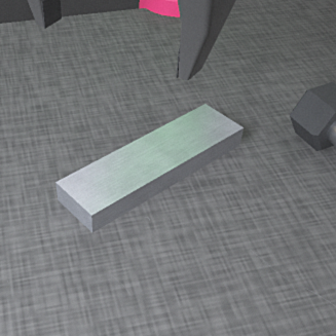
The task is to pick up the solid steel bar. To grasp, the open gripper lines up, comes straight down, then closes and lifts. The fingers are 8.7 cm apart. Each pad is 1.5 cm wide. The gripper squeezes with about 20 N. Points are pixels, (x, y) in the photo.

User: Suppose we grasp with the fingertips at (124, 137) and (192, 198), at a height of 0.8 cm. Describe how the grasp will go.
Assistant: It's held firmly, and lifts cleanly.
